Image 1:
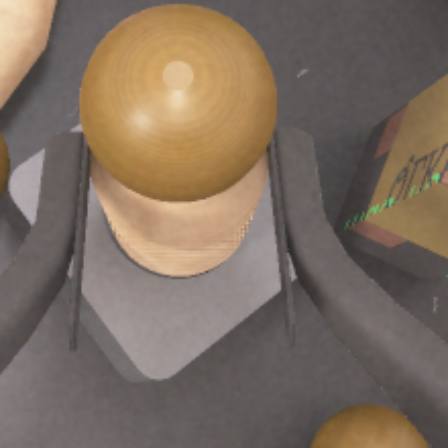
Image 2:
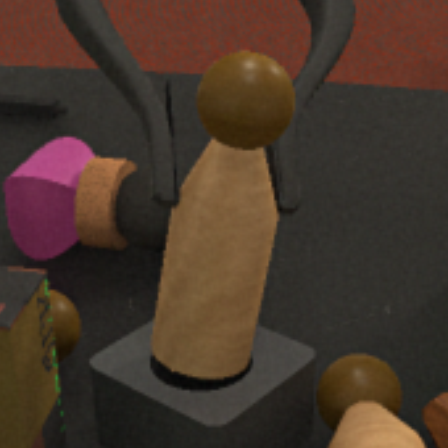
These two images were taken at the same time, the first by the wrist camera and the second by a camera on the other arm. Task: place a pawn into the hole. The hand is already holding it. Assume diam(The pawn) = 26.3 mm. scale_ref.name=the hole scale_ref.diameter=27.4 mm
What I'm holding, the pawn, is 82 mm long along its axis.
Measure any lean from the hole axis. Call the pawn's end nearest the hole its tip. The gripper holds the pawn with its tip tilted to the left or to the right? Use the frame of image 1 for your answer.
The tip is tilted to the right.

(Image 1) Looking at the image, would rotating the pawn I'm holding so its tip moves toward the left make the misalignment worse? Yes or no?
No
